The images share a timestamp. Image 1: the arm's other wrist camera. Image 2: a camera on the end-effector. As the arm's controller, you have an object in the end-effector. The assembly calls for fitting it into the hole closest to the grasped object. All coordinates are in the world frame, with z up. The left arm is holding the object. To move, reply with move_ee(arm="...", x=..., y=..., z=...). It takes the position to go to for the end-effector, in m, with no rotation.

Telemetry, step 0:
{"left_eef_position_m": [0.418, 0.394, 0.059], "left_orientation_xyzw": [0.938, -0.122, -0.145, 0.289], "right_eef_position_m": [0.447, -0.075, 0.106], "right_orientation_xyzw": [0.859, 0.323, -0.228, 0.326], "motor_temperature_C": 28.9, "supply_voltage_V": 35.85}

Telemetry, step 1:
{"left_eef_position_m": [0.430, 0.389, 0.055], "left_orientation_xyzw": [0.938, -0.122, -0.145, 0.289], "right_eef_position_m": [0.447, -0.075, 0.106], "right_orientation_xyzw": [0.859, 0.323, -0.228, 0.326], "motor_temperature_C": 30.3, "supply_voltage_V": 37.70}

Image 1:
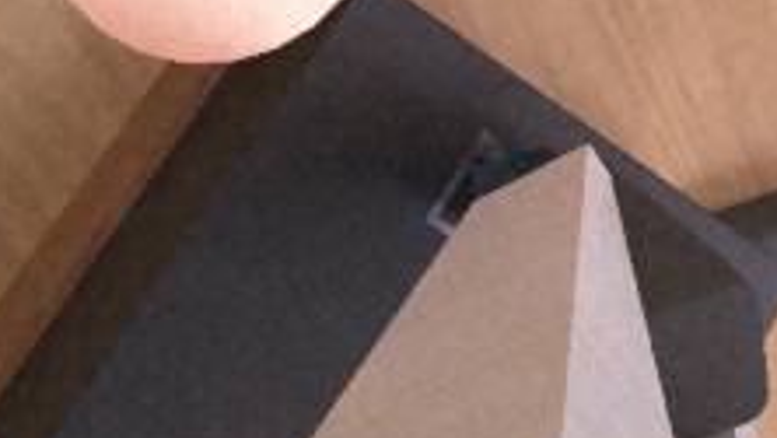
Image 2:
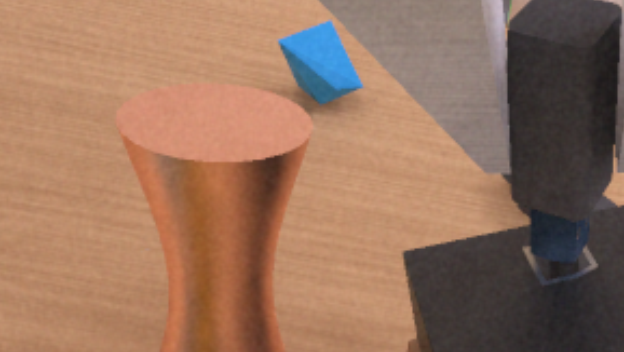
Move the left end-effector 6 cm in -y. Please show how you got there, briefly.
Now at [0.430, 0.389, 0.055]
Move by [0.000, -0.060, 0.000]
x: 0.430 + 0.000 = 0.430
y: 0.389 - 0.060 = 0.329
z: 0.055 + 0.000 = 0.055
So: move_ee(arm="left", x=0.430, y=0.329, z=0.055)
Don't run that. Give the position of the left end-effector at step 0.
[0.418, 0.394, 0.059]
